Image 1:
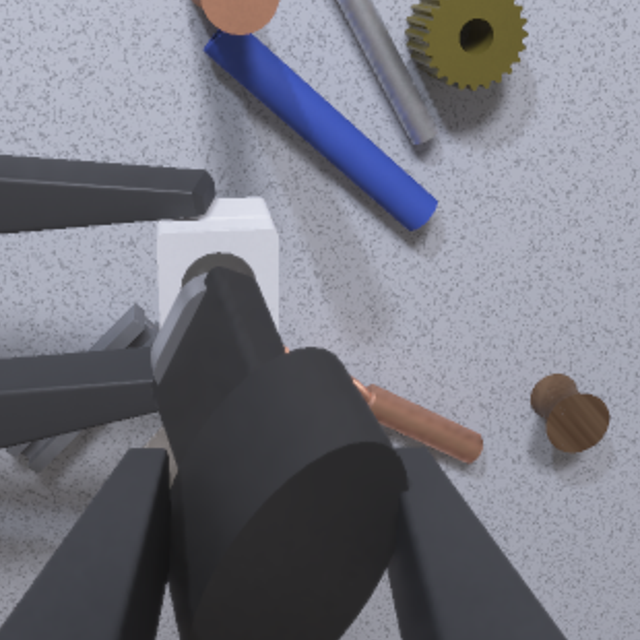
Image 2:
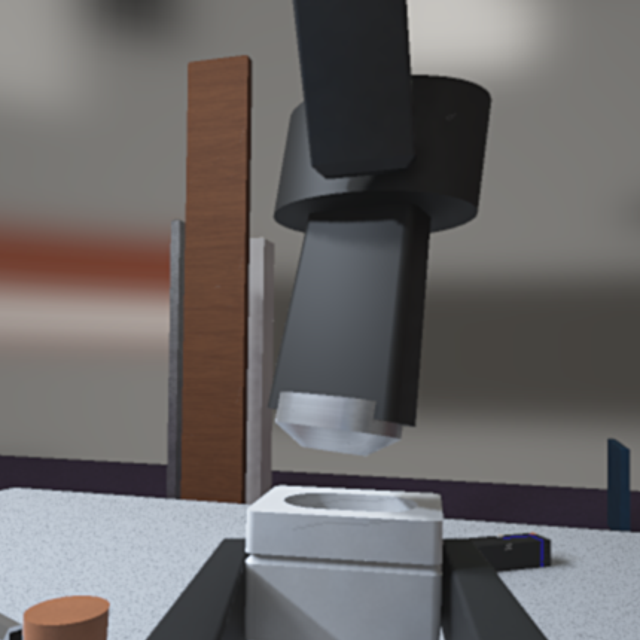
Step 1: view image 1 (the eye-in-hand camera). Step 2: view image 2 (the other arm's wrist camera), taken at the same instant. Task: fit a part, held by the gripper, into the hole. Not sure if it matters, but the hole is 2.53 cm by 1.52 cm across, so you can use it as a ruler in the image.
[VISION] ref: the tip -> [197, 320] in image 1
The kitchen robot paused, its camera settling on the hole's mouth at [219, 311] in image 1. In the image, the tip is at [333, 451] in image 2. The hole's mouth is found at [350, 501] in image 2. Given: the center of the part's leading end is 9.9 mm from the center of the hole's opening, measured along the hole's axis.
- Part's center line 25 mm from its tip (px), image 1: [225, 395]
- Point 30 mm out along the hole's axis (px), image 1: [231, 382]
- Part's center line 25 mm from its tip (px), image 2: [353, 317]
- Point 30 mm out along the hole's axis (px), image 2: [354, 342]
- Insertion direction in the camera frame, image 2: [-0.03, 1.00, -0.02]
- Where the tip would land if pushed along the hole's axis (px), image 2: [332, 506]
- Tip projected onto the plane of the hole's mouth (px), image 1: [195, 299]
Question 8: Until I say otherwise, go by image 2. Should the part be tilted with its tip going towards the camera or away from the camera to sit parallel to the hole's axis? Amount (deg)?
7° away
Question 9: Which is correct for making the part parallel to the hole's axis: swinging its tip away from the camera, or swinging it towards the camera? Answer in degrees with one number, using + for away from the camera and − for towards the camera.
7
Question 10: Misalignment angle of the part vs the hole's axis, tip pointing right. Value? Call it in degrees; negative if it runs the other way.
-7
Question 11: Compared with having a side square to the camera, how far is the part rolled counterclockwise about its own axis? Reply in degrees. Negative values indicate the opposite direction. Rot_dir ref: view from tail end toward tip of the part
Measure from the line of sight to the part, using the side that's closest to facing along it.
-34
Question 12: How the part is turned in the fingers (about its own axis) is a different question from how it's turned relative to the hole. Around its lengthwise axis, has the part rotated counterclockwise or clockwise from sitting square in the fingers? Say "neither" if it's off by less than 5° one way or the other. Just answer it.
Clockwise
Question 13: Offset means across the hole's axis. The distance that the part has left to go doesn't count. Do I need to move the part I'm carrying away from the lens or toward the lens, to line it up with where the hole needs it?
I need to move it away from the lens.
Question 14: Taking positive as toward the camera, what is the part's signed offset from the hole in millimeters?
+4.4 mm
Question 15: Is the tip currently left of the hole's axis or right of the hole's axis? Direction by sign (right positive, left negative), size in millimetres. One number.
-3.3
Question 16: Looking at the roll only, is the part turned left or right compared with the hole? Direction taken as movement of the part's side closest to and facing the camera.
Left
